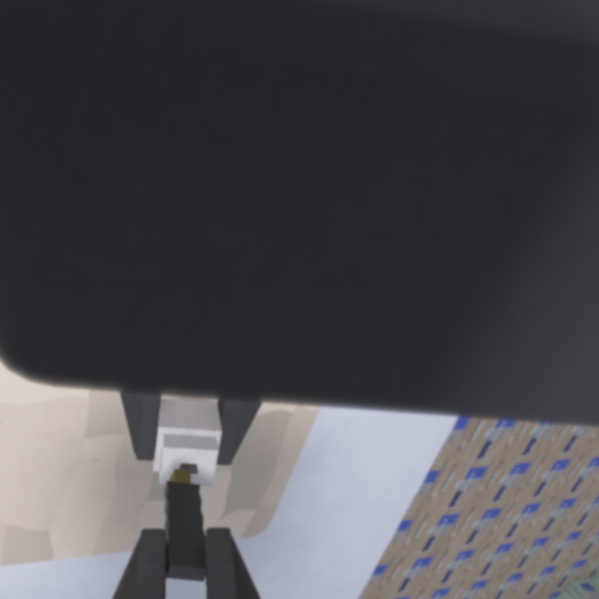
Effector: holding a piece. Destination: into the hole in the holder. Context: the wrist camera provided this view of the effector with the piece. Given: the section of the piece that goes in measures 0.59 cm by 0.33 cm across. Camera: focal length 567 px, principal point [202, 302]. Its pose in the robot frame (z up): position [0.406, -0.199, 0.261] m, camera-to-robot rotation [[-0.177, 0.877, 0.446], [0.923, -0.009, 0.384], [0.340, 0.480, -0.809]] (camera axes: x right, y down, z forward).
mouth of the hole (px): [188, 468]
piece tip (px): [181, 474]
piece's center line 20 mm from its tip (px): [184, 527]
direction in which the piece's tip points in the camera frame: [-0.07, -0.35, 0.93]
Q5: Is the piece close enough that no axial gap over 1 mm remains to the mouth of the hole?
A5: no
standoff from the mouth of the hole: 7.6 mm
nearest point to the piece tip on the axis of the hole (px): [189, 486]
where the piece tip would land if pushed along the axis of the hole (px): [180, 456]
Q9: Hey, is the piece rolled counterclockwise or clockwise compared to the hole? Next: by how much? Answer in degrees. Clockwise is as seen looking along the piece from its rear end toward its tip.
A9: 4° clockwise
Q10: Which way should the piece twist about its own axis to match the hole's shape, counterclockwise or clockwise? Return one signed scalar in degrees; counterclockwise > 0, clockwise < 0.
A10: 4
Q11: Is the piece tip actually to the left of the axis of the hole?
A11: yes
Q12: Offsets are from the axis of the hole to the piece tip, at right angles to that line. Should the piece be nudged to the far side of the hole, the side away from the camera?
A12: Yes
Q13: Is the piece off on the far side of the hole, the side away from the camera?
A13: No
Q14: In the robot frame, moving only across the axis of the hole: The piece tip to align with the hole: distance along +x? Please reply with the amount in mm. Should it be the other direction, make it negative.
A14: 3.7
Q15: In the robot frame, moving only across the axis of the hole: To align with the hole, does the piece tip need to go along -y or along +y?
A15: +y
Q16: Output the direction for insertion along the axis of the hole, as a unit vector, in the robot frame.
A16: [0.09, 0.29, -0.95]
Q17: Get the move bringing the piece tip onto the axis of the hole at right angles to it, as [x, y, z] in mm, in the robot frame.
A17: [3.7, 2.7, 1.2]
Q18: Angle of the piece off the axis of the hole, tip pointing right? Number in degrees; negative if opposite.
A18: 0
